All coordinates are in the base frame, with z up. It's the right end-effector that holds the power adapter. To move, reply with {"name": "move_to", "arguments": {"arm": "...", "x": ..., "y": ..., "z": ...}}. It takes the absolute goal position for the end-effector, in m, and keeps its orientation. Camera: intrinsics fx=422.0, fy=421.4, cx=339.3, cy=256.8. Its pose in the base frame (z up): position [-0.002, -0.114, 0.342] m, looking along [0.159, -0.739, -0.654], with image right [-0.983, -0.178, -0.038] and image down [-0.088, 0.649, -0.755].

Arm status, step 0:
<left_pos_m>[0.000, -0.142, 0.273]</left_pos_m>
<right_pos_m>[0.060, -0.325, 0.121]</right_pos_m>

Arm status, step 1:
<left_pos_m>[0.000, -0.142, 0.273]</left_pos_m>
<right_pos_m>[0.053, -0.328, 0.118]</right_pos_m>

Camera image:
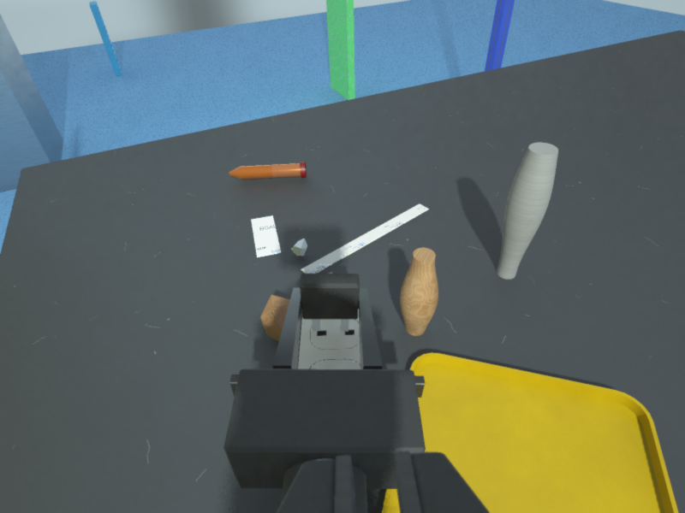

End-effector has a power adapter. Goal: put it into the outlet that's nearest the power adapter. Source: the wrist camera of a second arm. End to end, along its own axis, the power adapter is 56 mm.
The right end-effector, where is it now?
[0.053, -0.328, 0.118]
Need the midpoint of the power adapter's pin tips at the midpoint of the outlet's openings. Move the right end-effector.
{"name": "move_to", "arguments": {"arm": "right", "x": 0.049, "y": -0.329, "z": 0.114}}
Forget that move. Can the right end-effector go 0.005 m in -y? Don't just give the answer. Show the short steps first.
Now at [0.053, -0.328, 0.118]
Move by [0.000, -0.005, 0.000]
x: 0.053 + 0.000 = 0.053
y: -0.328 - 0.005 = -0.333
z: 0.118 + 0.000 = 0.118
Answer: {"name": "move_to", "arguments": {"arm": "right", "x": 0.053, "y": -0.333, "z": 0.118}}
